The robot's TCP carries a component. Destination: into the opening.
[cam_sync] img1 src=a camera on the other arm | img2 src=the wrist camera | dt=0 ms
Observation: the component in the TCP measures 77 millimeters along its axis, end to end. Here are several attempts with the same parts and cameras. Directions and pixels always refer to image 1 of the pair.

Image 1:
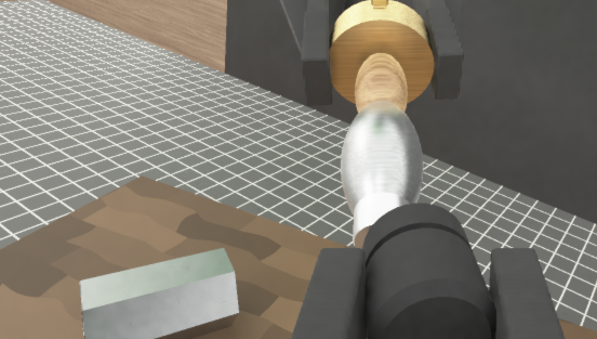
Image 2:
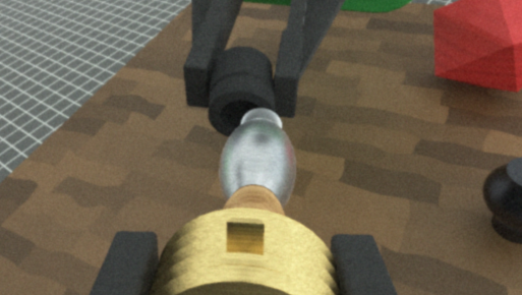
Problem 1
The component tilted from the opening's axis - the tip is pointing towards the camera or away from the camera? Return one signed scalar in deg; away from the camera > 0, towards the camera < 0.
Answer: 18
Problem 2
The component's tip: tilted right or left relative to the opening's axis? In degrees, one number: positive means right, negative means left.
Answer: -6
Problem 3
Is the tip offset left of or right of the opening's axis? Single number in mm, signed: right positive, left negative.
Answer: -5.9
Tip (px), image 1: (383, 241)

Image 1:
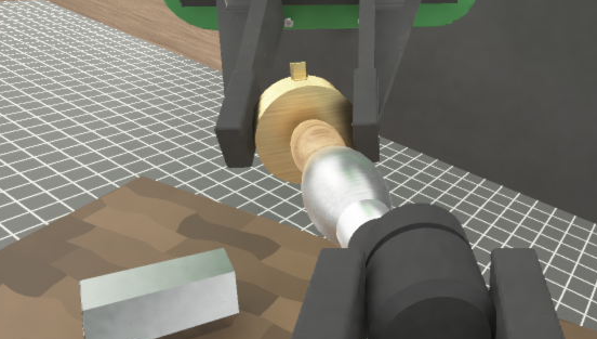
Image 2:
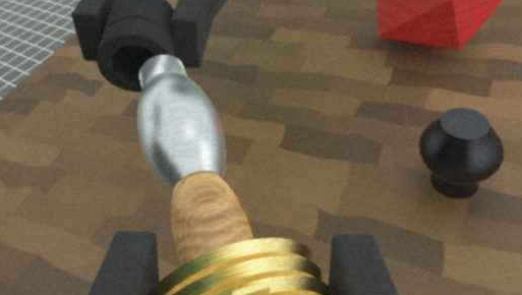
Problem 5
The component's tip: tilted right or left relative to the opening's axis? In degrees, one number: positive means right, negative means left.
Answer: 15
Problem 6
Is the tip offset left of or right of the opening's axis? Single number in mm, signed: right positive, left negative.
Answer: -7.4
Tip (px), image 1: (375, 244)

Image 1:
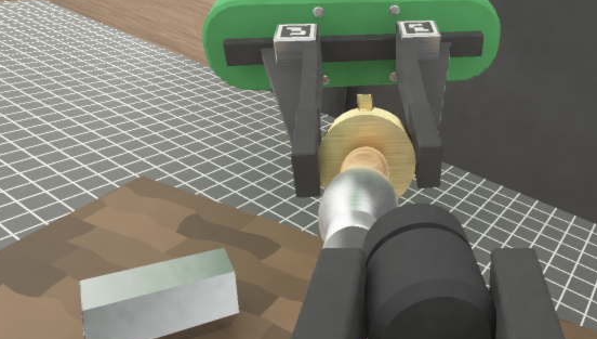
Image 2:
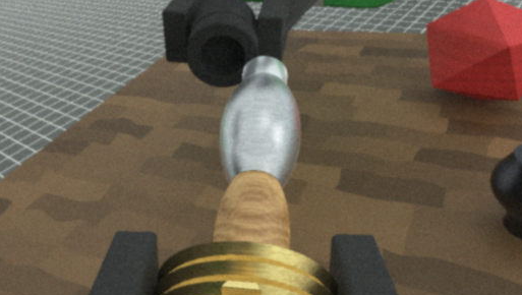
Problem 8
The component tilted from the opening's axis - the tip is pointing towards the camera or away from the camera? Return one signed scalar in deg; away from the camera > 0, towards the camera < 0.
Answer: -9
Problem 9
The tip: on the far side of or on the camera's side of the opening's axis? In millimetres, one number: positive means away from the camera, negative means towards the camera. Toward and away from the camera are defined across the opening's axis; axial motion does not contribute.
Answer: 1.8
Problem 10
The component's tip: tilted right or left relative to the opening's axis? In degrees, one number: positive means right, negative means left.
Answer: -4
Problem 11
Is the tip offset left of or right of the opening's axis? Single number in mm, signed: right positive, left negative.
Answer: -12.1
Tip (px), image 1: (352, 253)
